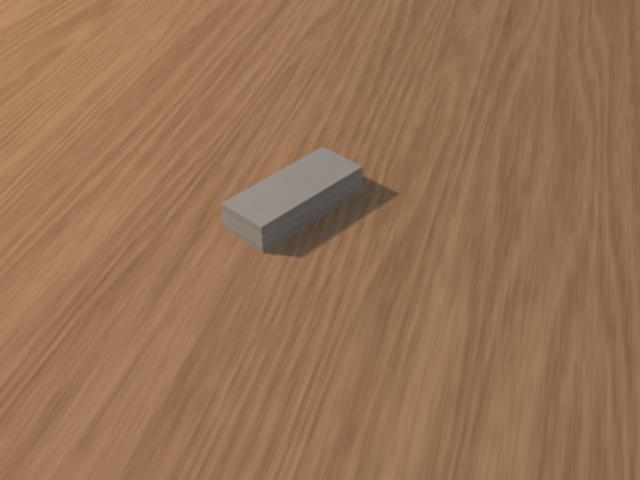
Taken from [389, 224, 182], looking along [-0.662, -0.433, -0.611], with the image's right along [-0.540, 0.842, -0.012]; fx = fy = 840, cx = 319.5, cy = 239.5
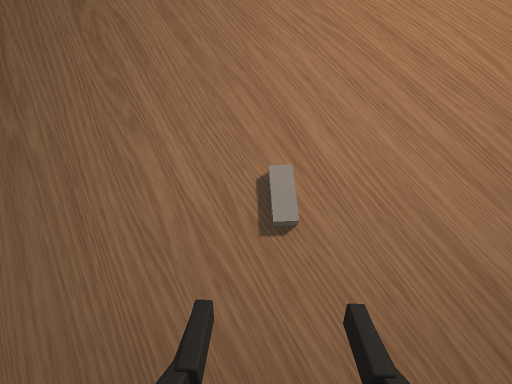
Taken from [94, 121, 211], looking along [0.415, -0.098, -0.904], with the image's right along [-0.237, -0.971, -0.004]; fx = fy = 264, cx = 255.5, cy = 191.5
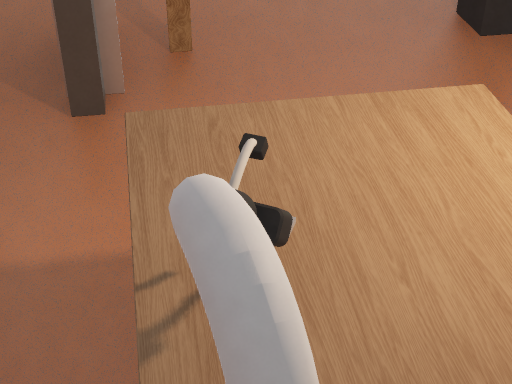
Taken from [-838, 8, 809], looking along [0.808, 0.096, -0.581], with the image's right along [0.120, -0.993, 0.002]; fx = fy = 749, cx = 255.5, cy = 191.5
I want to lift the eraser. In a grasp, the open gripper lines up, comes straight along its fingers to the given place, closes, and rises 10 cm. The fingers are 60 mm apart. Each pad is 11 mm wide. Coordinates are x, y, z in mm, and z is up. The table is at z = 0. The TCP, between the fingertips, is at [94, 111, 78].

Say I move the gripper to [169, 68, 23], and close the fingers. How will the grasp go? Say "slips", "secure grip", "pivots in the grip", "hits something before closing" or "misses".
misses

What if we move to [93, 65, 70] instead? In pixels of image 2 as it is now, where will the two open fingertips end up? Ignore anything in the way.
[306, 288] and [427, 291]

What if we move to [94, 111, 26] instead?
[225, 311] and [320, 314]

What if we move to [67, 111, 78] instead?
[224, 378] and [368, 383]

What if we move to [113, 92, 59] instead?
[246, 266] and [353, 269]

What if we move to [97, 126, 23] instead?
[202, 312] and [295, 315]

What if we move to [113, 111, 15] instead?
[222, 283] and [307, 286]
